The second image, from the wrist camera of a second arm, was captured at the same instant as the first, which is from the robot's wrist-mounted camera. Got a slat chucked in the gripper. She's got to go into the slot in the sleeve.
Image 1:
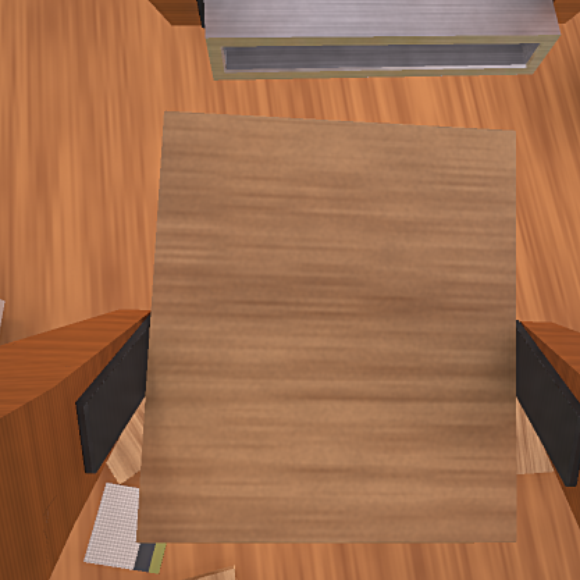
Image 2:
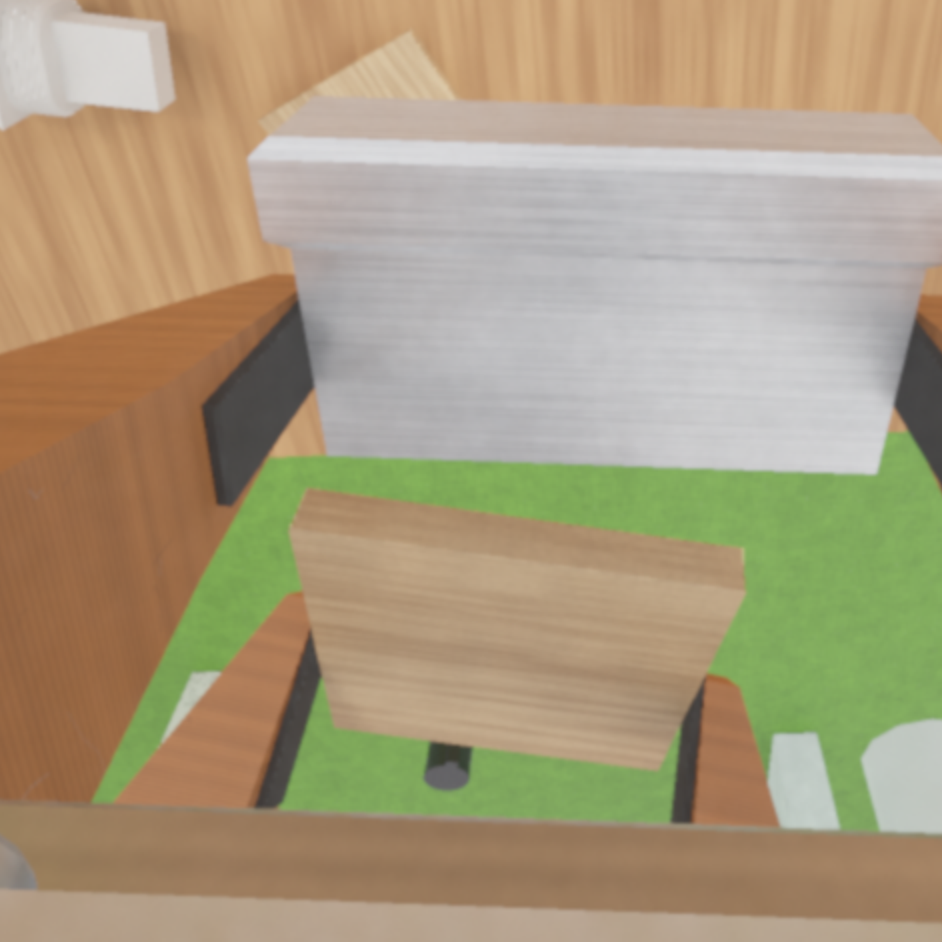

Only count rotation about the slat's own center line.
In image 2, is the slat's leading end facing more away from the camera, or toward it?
toward
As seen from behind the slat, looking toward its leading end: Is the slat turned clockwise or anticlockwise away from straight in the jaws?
clockwise
